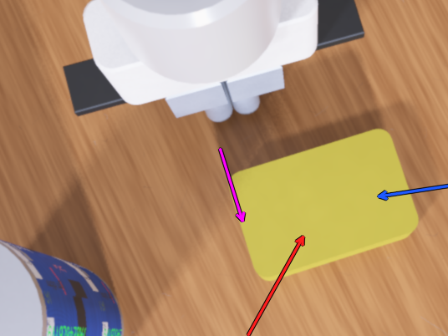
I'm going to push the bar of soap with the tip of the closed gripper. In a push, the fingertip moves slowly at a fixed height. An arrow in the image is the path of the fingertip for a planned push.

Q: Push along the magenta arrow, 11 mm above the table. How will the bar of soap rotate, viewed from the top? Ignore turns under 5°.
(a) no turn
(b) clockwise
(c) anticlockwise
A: c

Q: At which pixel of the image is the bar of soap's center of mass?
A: (323, 206)

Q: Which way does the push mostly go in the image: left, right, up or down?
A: down
